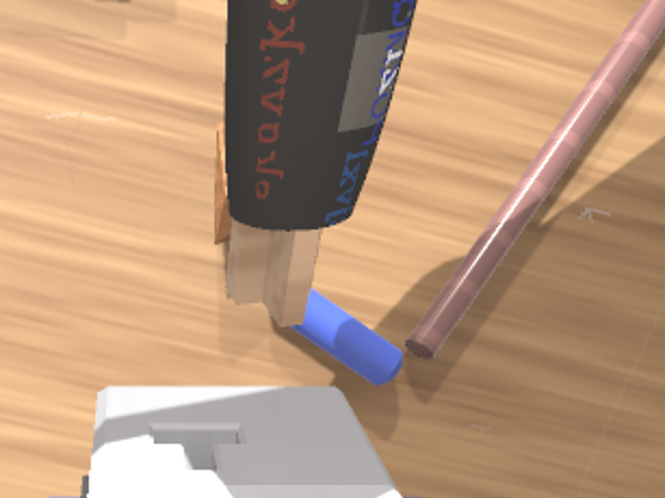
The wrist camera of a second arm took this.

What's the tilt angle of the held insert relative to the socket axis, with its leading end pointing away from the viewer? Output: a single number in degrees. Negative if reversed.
+11
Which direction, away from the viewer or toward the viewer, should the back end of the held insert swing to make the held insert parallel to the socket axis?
Away
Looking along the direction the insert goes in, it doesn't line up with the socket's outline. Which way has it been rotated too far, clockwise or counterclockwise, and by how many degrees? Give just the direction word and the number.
counterclockwise 13
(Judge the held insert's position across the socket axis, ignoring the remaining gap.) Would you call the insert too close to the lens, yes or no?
No
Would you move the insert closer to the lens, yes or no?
Yes
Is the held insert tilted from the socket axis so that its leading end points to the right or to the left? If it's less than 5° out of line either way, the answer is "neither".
neither
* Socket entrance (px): (198, 445)
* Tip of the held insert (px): (276, 306)
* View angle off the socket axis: 62°
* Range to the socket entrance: 8.6 cm
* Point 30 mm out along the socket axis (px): (215, 161)
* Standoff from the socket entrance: 13.1 mm
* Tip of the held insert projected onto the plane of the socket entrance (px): (265, 407)
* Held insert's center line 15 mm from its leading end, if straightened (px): (292, 166)
